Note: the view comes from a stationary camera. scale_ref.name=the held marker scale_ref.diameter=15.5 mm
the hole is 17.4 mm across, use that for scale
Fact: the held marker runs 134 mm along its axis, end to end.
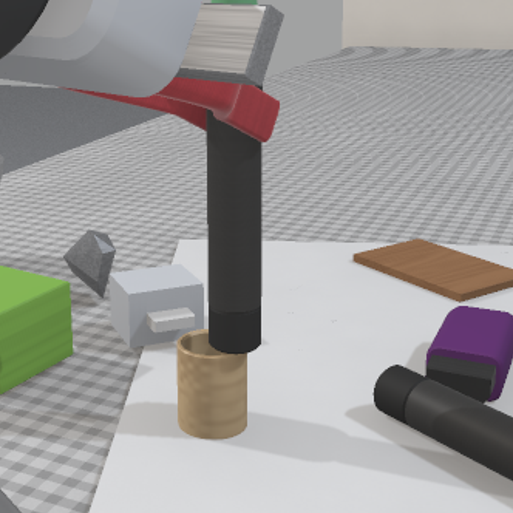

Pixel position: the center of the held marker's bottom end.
[234, 344]
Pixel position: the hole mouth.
[211, 342]
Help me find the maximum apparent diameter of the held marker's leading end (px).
46
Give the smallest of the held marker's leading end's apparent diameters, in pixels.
19
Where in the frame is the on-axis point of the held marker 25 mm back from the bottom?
[234, 264]
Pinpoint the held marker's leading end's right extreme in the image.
[257, 344]
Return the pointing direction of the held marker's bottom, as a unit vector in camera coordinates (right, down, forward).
[0.03, 0.97, 0.24]
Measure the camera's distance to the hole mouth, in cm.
28.7 cm
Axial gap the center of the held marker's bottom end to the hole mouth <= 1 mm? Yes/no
Yes
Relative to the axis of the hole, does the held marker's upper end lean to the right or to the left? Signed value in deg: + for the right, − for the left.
0
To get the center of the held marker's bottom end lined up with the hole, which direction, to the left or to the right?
Left
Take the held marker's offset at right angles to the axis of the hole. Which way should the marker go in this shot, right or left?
It should go left.
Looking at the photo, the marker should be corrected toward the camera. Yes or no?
No
